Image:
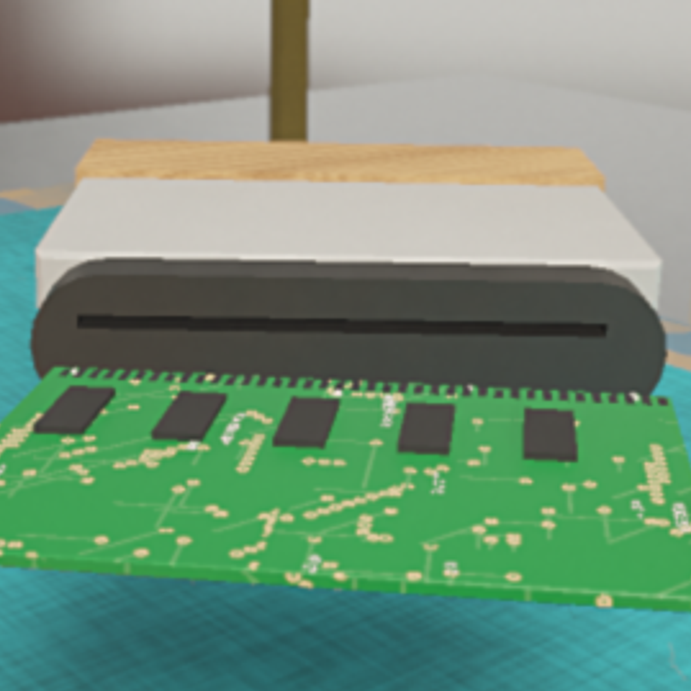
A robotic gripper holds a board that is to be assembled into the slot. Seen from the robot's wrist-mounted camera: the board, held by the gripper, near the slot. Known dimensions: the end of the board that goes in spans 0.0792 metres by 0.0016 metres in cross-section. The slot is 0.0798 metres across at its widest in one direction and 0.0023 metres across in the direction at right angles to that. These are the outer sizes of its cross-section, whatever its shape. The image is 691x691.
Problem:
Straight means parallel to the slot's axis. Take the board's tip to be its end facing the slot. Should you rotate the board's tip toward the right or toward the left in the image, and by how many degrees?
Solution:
Toward the left, 8°

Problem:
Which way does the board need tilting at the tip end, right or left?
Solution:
Left

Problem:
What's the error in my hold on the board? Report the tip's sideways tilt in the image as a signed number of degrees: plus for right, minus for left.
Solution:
8°

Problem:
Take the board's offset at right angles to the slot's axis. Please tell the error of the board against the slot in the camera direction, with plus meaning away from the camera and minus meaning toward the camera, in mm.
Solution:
-2.8 mm

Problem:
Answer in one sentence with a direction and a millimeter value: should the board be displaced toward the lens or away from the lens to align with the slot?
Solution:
It should be displaced 2.8 mm away from the lens.

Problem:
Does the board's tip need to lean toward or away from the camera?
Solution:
It needs to lean toward the camera.

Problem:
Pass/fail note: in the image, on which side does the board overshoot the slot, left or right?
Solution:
Right
